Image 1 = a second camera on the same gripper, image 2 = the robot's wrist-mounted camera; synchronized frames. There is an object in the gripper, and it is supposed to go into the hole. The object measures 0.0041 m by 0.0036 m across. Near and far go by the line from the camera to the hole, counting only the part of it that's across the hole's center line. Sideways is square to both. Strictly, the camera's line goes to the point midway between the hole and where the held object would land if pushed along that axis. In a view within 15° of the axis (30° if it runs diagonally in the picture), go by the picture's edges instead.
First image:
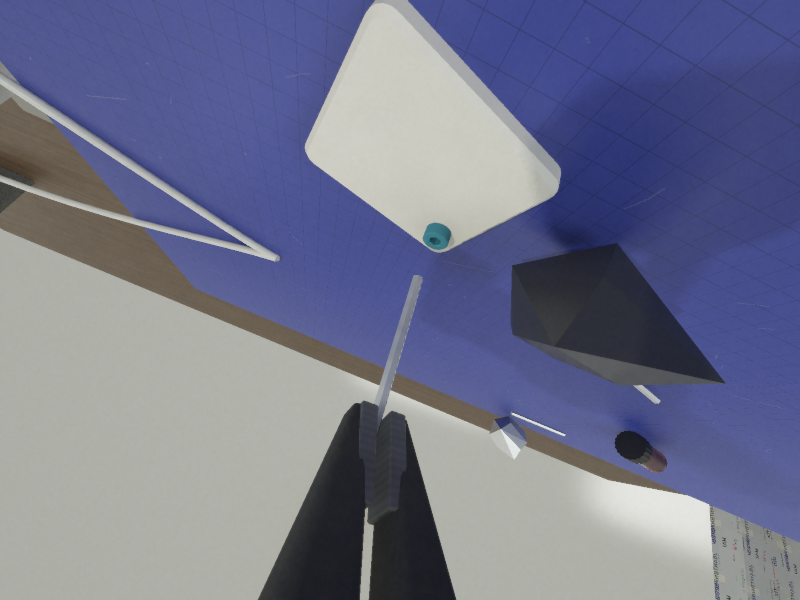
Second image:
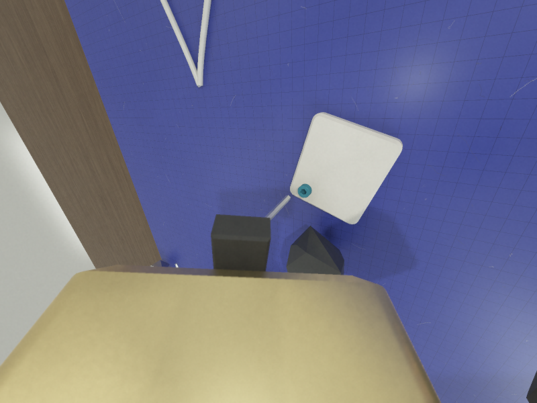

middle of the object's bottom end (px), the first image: [418, 277]
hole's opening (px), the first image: [434, 242]
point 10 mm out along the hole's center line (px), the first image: [426, 263]
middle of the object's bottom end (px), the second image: [288, 197]
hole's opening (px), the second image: [303, 192]
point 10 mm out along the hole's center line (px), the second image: [297, 197]
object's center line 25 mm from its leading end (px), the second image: [270, 215]
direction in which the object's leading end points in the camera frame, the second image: [0.51, -0.47, 0.72]
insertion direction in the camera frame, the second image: [0.51, -0.42, 0.75]
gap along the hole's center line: 13.0 mm
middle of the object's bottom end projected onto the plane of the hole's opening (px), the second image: [295, 190]
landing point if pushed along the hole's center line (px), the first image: [428, 249]
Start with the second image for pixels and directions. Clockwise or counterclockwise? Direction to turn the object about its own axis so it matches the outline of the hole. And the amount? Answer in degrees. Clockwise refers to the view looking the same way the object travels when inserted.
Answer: clockwise, 5.3°
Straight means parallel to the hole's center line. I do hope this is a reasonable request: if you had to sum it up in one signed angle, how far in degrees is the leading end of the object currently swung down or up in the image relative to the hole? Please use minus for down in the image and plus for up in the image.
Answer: +2.4°
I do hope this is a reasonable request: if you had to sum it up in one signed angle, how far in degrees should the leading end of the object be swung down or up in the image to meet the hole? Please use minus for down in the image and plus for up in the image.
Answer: -2.4°
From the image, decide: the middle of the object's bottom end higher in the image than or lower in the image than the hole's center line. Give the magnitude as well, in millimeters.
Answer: higher, 4.8 mm
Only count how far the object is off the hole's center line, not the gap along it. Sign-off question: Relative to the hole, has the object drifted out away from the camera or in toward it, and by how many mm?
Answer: Out away from the camera, 3.8 mm
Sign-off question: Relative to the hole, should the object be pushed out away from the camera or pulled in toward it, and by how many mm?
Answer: In toward the camera, 3.8 mm
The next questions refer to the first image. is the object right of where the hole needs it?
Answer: no
